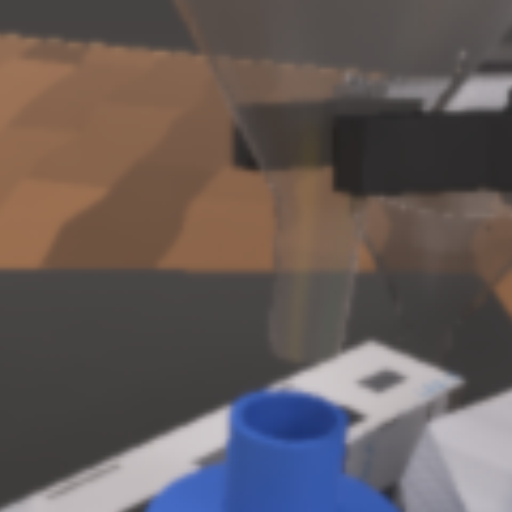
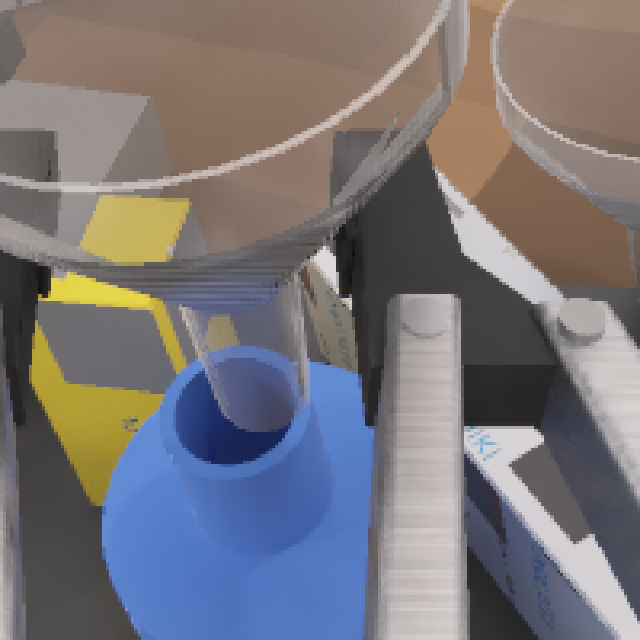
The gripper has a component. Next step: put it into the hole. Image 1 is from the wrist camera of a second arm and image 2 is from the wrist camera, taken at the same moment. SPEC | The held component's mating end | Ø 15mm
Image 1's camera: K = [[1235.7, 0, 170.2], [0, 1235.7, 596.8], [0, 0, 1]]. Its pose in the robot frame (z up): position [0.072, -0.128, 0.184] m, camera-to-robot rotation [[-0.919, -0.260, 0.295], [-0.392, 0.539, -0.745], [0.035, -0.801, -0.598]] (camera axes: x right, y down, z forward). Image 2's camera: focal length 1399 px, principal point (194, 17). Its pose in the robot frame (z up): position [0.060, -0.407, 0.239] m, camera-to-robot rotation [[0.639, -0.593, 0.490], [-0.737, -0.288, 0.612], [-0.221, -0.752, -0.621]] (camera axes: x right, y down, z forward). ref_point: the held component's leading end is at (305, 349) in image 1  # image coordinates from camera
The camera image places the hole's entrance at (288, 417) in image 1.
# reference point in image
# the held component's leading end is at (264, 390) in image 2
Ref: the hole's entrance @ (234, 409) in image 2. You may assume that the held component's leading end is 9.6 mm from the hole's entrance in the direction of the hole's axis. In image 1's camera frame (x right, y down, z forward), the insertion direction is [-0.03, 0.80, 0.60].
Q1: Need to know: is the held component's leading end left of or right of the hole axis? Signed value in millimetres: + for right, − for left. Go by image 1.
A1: 1.6
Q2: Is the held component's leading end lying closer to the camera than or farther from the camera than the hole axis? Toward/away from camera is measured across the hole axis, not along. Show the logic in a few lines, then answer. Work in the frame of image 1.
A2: Image 1: tip at (305, 349), hole at (288, 417)
Image 2: tip at (264, 390), hole at (234, 409)
Let g be the gap along the axis, d the offset away from image 1's camera, and s the offset to the right in image 1
s ≈ 1.6 mm
In image 1 it looks 11.8 mm out along the axis: 0.88 g + 0.47 d = 11.8
In image 2 it looks 1.0 mm out along the axis: 0.59 g - 0.52 d - 0.61 s = 1.0
Solving: g = 9.6 mm, d = 7.1 mm
So: farther
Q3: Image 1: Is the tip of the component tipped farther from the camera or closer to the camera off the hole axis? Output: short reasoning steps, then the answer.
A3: If it were straight, the component would be seen about 65° from end-on
It's seen about 68° from end-on
Its tail end leans 68 - 65 = 3° farther from the camera, so its tip points closer to the camera
So: closer
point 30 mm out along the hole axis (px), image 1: (306, 249)
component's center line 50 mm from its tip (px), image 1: (339, 37)
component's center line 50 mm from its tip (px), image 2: (192, 112)
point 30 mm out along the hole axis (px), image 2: (183, 265)
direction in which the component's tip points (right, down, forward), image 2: [0.18, 0.75, 0.64]
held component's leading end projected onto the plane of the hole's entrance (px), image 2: (278, 433)
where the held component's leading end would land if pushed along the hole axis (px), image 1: (300, 399)
